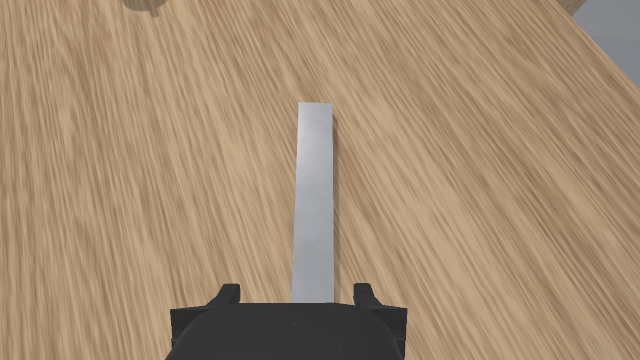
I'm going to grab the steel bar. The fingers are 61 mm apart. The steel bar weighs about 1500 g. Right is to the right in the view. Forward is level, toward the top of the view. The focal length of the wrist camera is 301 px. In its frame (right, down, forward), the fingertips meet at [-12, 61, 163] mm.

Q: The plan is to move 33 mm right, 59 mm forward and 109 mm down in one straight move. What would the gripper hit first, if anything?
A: Nothing
